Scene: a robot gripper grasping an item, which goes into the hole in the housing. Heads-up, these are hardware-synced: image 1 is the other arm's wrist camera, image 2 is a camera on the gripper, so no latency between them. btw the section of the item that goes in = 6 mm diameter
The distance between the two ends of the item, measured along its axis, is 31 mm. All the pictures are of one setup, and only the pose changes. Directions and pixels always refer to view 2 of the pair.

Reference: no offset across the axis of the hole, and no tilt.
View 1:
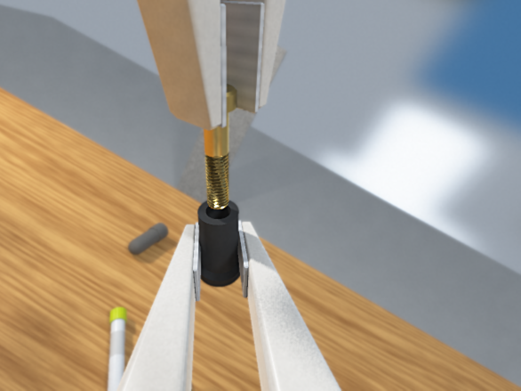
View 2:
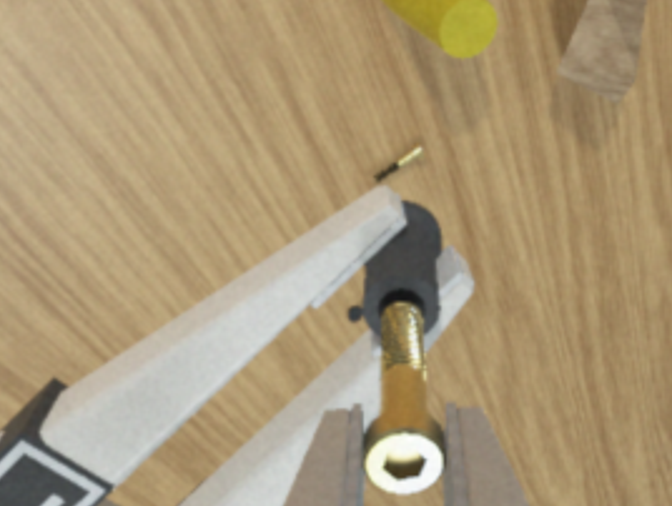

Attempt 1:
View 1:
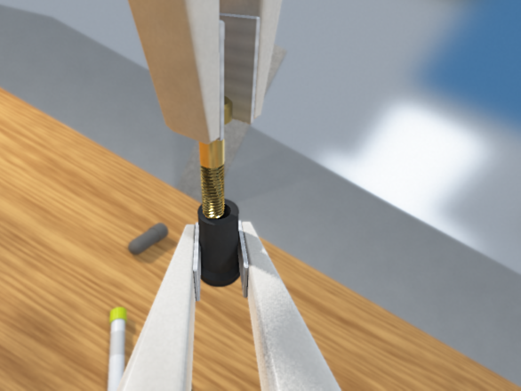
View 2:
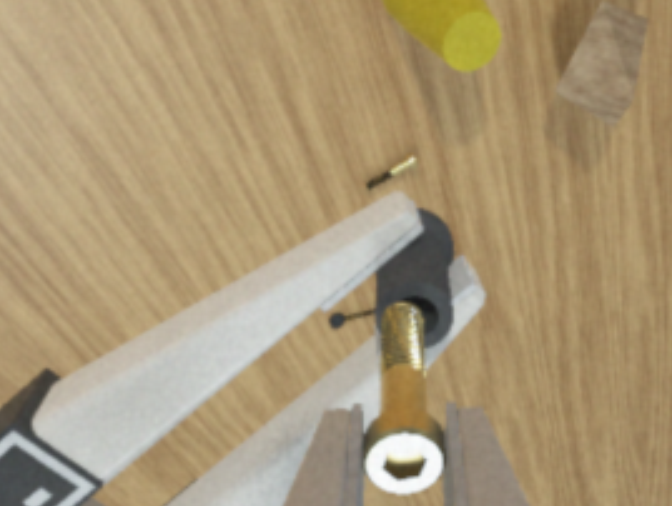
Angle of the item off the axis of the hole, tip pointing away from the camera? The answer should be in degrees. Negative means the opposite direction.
-1
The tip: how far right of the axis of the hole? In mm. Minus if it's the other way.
-2
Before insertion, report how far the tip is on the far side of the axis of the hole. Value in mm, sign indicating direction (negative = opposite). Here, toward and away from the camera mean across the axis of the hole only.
0
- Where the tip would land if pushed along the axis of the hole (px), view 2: (401, 316)

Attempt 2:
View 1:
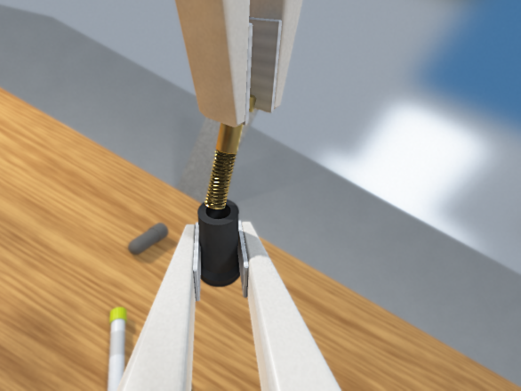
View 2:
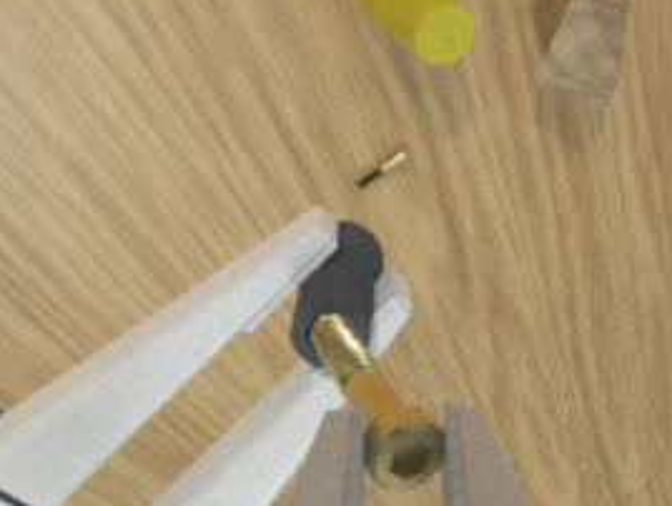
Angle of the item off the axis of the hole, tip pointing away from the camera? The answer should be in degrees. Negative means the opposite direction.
+5
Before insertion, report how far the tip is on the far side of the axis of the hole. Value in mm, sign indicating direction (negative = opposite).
-1
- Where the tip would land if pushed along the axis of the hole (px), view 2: (331, 327)

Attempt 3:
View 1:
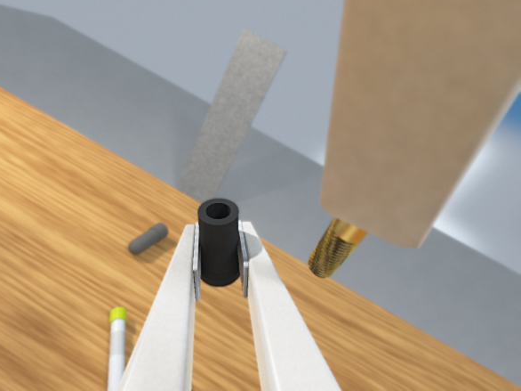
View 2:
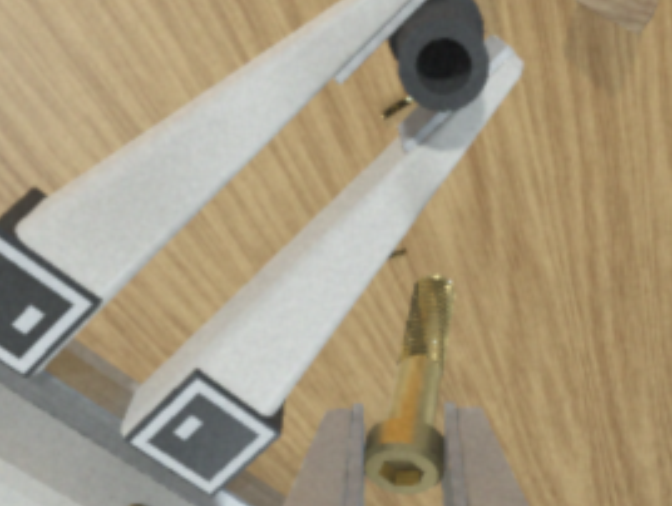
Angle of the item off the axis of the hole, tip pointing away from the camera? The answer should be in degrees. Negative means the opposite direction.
-11
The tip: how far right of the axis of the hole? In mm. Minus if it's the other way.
-5
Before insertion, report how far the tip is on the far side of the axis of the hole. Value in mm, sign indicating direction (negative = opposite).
+30
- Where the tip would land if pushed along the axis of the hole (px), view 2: (434, 283)

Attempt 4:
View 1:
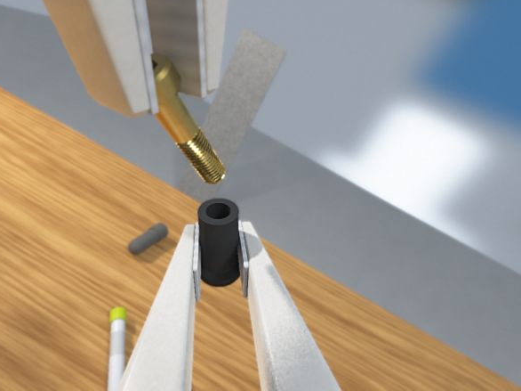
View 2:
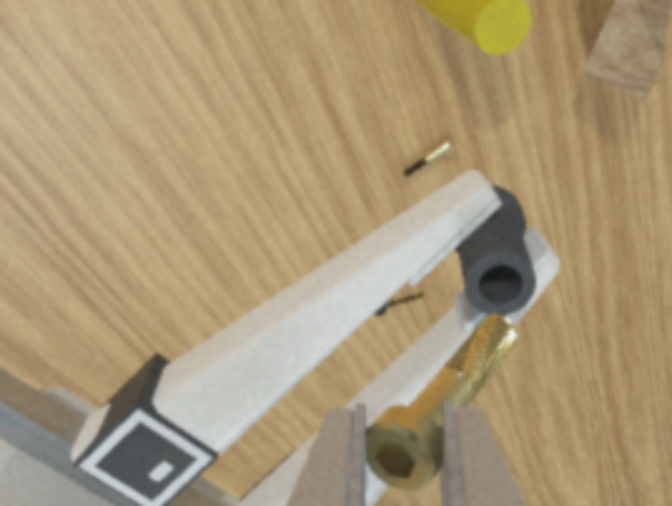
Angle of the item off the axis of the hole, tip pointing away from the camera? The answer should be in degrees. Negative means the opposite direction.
+9
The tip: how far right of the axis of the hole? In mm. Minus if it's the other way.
-2
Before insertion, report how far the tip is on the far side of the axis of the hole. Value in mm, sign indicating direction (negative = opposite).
0
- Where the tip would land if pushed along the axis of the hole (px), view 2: (490, 288)
